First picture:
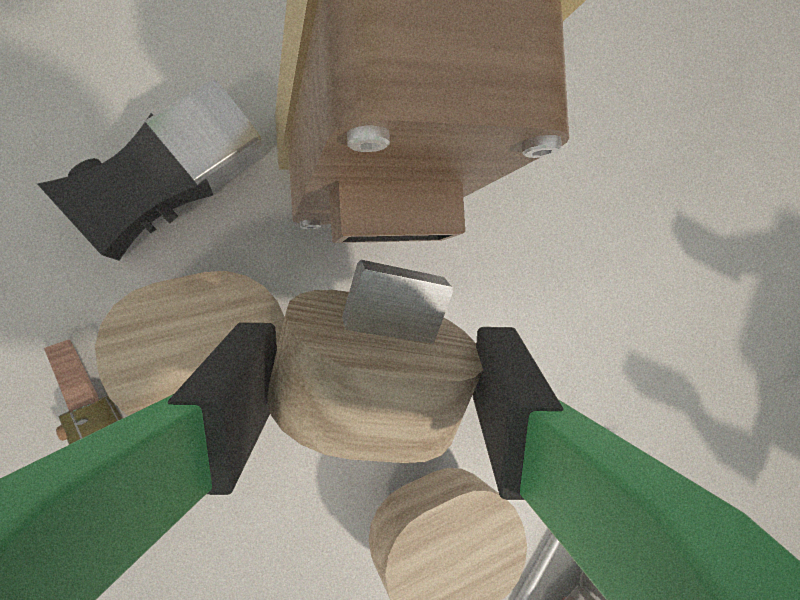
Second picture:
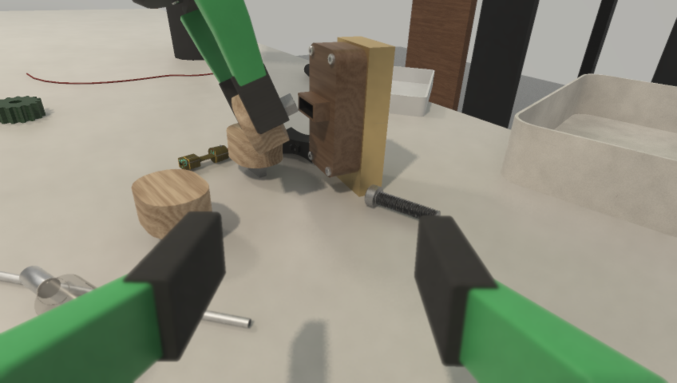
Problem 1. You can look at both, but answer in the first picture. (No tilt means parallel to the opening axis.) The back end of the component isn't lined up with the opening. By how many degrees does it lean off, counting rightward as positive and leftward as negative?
-20°
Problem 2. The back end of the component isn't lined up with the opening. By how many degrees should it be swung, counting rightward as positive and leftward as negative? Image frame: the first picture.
+20°
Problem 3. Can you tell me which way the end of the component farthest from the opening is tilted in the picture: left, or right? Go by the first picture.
Left
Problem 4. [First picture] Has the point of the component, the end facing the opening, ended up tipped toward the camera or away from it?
Toward the camera
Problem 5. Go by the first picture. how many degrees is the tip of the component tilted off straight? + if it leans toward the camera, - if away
+22°
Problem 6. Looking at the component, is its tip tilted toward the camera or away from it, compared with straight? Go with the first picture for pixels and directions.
toward
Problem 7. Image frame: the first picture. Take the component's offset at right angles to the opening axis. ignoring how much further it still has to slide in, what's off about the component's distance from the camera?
it's too close
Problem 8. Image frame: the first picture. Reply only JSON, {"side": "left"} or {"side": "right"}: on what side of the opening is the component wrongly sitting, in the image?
{"side": "right"}
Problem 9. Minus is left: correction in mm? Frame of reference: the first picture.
-1.6 mm
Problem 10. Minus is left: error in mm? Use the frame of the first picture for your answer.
1.6 mm
